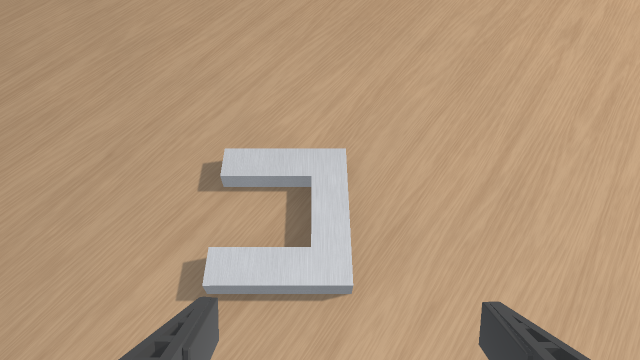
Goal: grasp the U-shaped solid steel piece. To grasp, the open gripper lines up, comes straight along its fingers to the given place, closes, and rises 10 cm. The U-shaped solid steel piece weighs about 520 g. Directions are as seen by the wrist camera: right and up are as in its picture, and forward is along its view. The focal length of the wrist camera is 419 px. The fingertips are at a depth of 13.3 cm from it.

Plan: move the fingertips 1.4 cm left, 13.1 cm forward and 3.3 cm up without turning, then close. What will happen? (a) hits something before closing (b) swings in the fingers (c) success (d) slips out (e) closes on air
c

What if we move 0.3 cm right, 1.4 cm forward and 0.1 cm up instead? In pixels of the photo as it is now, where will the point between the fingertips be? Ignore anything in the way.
(354, 303)

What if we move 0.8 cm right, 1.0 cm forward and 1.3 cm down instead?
(369, 349)
